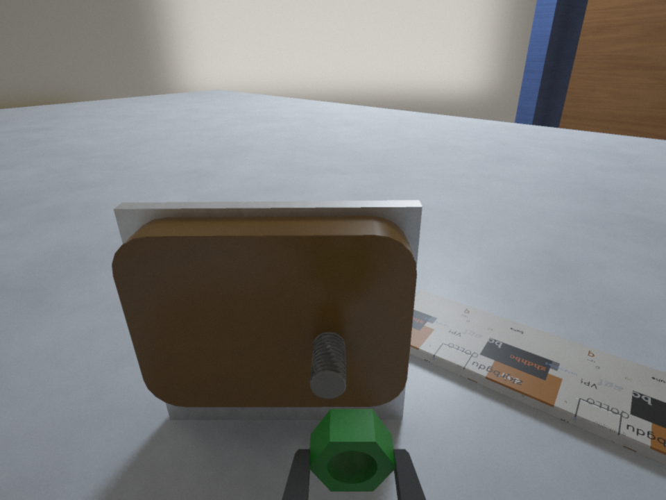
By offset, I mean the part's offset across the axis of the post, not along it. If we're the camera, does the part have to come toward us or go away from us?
away from us

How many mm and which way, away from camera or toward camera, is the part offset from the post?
1.9 mm toward the camera.

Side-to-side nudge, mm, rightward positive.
-5.6 mm

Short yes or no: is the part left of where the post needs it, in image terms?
No

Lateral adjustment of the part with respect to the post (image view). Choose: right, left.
Left
